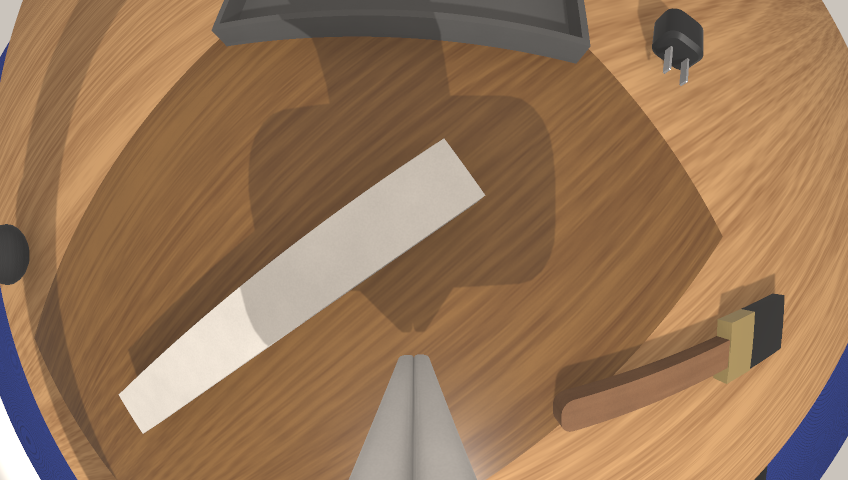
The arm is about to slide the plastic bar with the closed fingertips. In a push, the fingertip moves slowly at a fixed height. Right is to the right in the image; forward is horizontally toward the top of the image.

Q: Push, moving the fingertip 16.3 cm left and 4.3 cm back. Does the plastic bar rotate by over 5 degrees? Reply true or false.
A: true

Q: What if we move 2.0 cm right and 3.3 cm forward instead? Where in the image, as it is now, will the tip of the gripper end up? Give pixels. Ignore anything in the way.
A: (465, 280)

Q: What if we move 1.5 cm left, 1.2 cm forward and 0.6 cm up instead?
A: (374, 336)

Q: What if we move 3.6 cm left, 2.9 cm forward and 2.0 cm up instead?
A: (309, 297)

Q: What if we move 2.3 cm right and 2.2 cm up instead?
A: (478, 380)
